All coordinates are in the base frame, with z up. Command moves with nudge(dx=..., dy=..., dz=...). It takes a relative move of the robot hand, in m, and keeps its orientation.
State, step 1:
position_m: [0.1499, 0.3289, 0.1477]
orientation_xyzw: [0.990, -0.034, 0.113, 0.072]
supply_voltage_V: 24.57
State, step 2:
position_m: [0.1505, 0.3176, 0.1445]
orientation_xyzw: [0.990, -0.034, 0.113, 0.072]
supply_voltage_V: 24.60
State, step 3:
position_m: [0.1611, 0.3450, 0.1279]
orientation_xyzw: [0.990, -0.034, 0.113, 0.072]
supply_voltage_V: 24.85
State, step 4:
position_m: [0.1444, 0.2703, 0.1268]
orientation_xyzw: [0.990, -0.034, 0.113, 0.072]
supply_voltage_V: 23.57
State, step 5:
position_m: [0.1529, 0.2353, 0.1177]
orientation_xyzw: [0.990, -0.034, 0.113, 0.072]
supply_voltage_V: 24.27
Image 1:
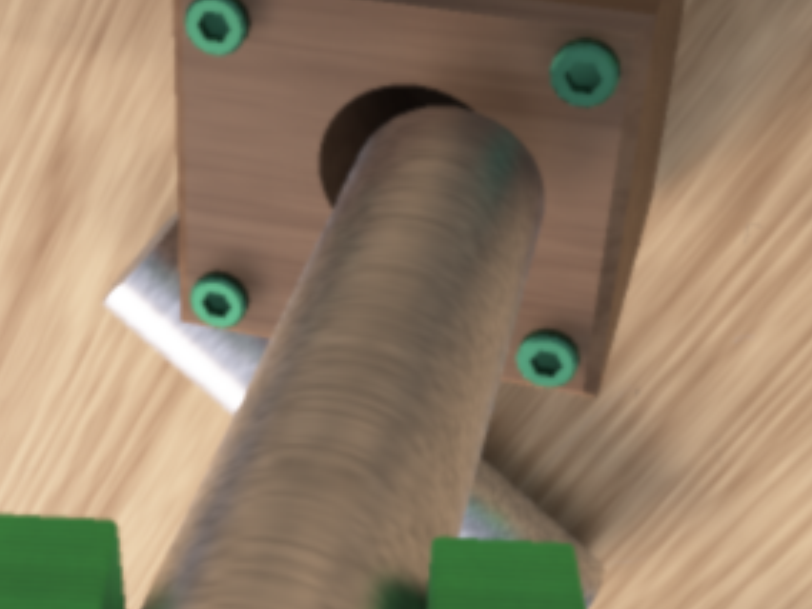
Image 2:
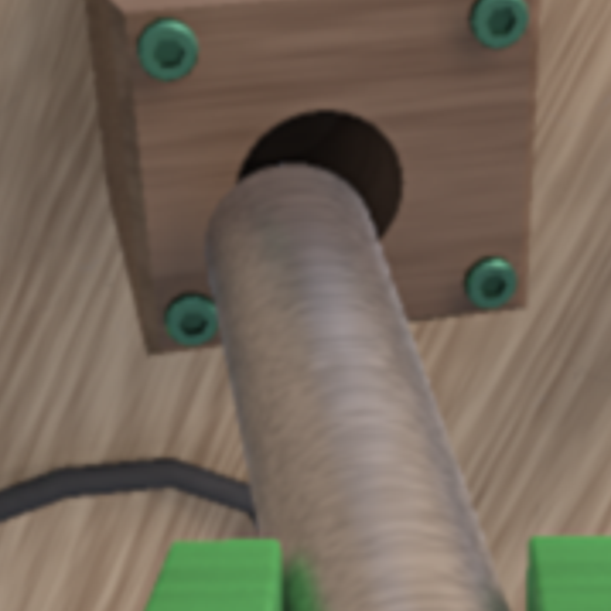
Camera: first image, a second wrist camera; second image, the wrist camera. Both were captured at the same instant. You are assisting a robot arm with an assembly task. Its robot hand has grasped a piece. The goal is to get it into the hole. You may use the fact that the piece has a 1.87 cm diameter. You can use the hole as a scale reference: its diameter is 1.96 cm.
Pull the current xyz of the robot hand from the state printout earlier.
[0.1529, 0.2353, 0.1177]
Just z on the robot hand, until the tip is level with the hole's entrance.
nudge(dx=0.0000, dy=0.0000, dz=-0.0073)
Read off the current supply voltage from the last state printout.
24.27 V
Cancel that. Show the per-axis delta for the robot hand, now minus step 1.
[0.0030, -0.0936, -0.0300]
